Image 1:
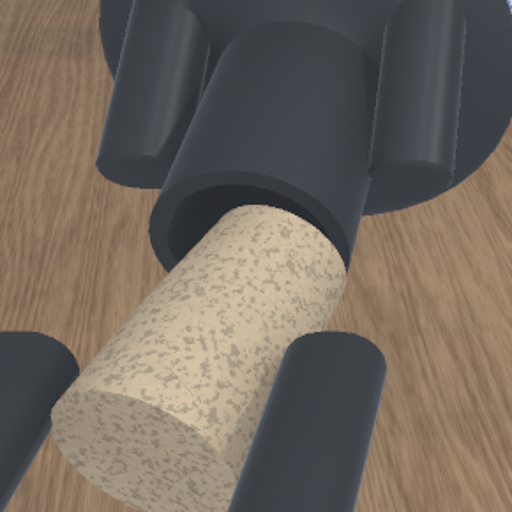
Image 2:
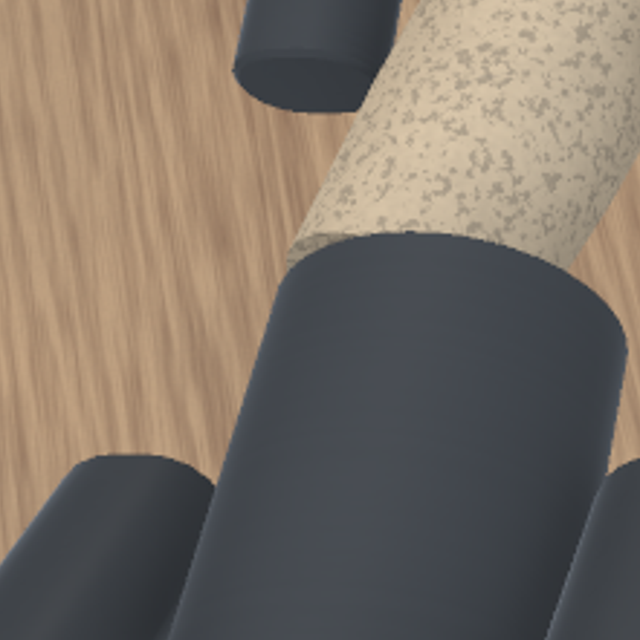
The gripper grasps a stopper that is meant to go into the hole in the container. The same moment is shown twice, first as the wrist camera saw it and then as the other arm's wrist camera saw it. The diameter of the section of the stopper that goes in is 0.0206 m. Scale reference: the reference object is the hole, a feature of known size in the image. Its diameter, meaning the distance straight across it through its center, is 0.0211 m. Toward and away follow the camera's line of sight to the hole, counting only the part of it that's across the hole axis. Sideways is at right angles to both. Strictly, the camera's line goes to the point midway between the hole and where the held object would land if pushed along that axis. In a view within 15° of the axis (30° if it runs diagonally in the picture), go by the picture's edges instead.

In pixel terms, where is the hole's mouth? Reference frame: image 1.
(250, 246)
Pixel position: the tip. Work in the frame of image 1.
(281, 258)
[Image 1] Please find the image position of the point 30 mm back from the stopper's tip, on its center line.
(156, 441)
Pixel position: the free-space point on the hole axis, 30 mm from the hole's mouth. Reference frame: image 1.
(186, 432)
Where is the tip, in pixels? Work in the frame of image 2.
(400, 307)
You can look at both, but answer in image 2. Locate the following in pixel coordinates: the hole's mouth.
(454, 334)
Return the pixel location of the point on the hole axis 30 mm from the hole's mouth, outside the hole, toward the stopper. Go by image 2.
(525, 38)
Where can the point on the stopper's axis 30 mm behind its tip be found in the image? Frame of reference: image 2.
(562, 25)
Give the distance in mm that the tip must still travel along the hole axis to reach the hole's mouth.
2 mm
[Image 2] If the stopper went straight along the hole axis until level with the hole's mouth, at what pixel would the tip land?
(393, 333)
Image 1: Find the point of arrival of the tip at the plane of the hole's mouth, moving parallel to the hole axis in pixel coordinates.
(285, 246)
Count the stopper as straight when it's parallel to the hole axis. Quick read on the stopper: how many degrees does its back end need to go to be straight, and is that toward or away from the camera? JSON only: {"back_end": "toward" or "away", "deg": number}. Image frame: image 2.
{"back_end": "away", "deg": 5}
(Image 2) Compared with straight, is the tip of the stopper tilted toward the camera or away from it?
The tip is tilted 5° away from the camera.
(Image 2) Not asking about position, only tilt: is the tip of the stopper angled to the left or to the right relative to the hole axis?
Left
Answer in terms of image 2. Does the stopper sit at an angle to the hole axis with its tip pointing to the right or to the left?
Left
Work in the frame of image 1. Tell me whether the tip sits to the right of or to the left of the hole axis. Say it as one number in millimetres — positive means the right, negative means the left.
4
